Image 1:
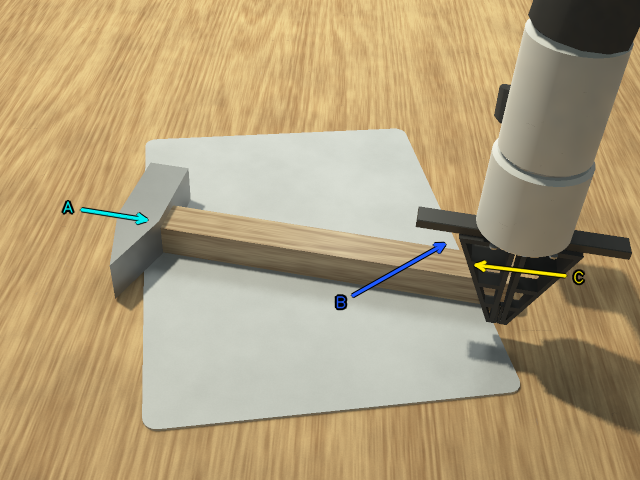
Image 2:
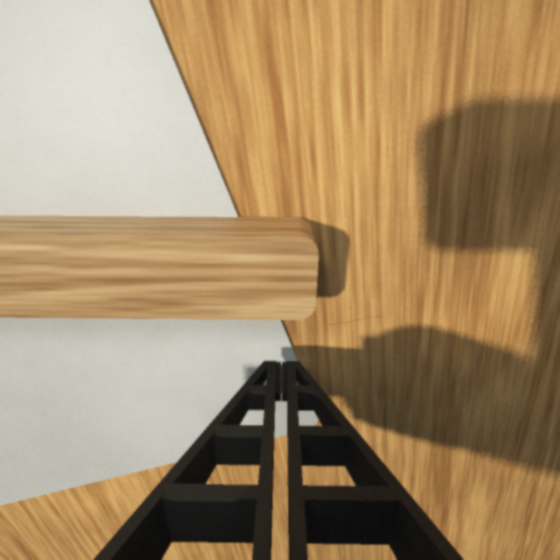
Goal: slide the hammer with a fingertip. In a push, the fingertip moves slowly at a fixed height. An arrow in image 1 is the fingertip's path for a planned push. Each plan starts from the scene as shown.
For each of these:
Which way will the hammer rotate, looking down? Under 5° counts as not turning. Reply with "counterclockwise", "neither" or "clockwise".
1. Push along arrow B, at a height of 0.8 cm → counterclockwise
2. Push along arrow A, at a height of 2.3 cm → counterclockwise
